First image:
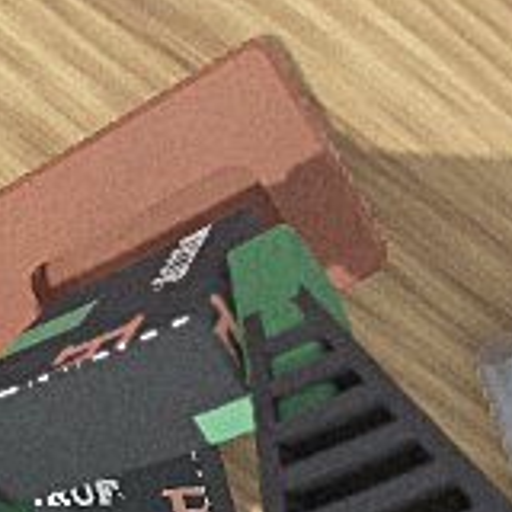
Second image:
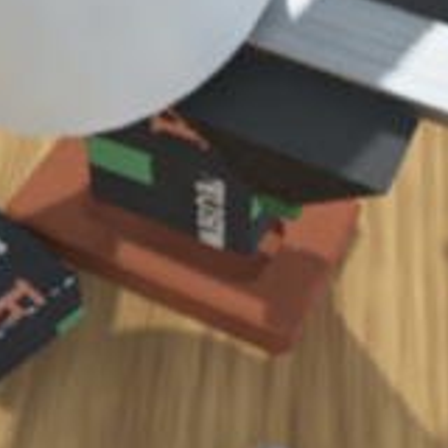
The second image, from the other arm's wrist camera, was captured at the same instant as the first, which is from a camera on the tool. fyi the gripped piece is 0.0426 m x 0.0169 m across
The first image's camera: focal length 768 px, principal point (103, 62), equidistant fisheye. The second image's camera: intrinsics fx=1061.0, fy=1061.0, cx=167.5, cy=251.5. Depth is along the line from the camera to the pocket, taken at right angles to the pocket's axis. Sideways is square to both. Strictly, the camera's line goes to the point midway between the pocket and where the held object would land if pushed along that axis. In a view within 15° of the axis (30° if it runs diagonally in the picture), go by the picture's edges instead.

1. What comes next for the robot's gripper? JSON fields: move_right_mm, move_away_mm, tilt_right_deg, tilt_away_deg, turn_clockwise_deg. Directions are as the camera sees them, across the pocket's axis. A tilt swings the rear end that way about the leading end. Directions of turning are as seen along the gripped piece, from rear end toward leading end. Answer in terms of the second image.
{"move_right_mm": -0.4, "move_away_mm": 3.3, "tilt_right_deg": 3, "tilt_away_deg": -1, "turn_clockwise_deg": 0}
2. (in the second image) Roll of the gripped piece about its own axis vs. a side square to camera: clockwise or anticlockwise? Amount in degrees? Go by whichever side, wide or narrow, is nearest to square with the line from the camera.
clockwise, 29.1 deg
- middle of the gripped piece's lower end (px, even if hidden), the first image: (166, 299)
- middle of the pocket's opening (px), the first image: (159, 272)
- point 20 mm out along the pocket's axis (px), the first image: (133, 318)
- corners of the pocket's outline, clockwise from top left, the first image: (20, 274), (243, 153), (309, 264), (84, 372)
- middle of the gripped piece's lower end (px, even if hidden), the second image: (184, 204)
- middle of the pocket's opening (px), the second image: (182, 217)
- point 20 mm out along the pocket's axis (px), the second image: (184, 161)
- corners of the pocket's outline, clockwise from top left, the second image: (118, 152), (292, 222), (252, 289), (71, 212)
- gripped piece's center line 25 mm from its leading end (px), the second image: (181, 127)
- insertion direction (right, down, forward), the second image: [-0.02, 0.62, 0.79]
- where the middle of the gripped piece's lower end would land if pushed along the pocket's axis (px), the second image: (183, 228)
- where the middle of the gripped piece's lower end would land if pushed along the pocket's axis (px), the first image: (175, 281)
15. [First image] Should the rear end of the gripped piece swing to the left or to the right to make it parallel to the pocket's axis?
right
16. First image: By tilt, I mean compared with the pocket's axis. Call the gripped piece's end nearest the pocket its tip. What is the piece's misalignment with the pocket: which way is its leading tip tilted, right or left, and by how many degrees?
Right, 1.9 degrees
